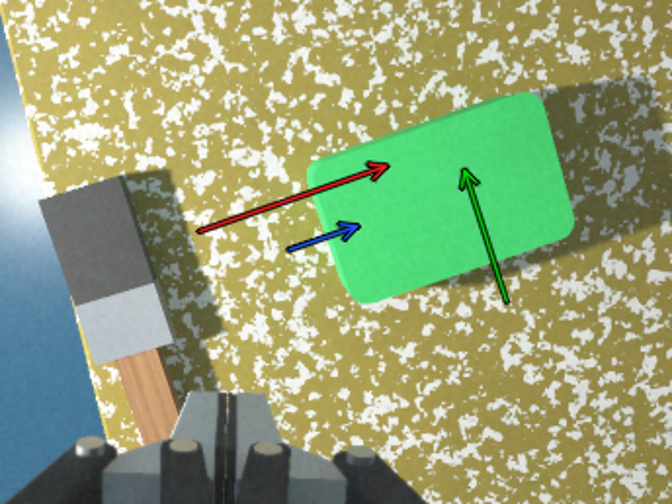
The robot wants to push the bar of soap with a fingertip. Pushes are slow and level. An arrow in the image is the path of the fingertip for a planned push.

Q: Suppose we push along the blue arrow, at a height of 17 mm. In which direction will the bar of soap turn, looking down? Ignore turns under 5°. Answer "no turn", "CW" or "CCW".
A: no turn
